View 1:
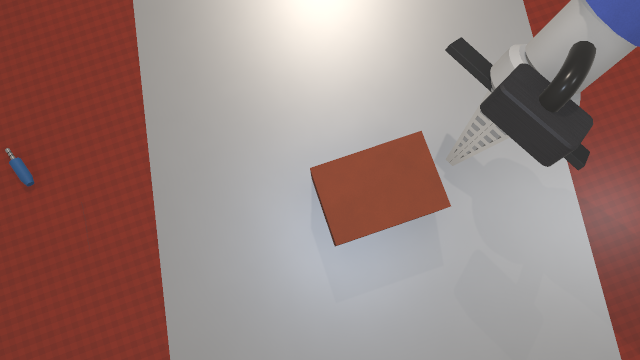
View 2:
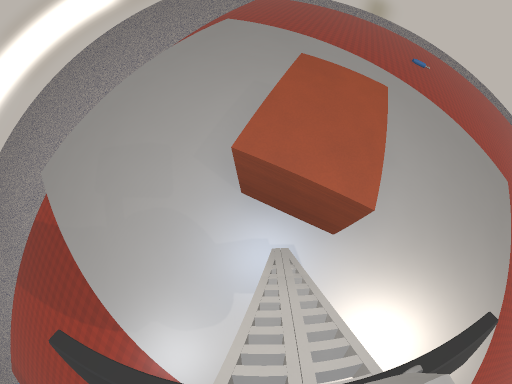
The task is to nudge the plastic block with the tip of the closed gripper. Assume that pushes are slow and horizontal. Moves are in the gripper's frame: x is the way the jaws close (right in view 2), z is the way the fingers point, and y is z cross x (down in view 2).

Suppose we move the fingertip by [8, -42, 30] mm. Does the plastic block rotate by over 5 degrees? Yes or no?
Yes
